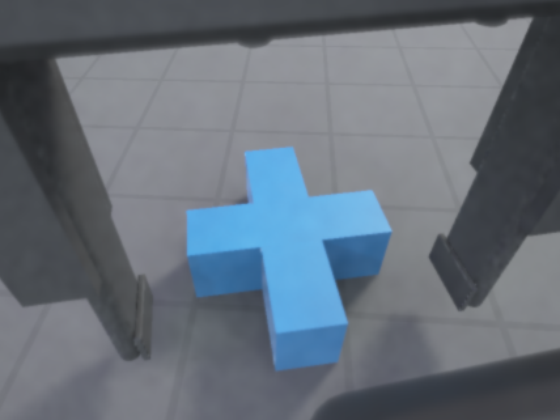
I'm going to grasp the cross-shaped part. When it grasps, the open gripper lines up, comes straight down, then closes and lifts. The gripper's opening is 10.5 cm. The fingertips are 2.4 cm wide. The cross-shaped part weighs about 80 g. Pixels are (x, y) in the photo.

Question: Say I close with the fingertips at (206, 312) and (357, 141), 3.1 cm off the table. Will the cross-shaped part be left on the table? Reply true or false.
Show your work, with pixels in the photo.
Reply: Way in: clear.
Between the pads: nothing. They close 0.3 cm short of it.
Answer: true
